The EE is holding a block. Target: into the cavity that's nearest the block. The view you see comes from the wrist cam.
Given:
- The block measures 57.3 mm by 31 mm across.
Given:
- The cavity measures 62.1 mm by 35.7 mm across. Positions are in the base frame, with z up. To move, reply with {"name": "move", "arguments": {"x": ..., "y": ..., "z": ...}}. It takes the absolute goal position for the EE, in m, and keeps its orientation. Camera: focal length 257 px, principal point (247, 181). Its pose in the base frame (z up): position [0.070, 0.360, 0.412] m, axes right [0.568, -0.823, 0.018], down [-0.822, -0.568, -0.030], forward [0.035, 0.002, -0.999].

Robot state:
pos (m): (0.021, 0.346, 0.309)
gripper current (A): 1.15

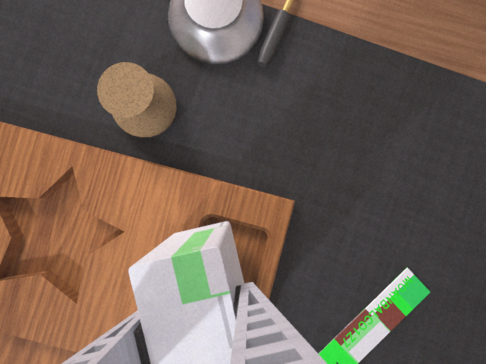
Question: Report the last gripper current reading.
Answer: 1.15 A

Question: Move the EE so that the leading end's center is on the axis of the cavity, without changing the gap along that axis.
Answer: {"name": "move", "arguments": {"x": 0.023, "y": 0.341, "z": 0.309}}

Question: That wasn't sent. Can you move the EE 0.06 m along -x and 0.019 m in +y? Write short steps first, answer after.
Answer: Now at (0.021, 0.346, 0.309)
Move by (-0.060, 0.019, 0.000)
x: 0.021 - 0.060 = -0.039
y: 0.346 + 0.019 = 0.365
z: 0.309 + 0.000 = 0.309
Answer: {"name": "move", "arguments": {"x": -0.039, "y": 0.365, "z": 0.309}}
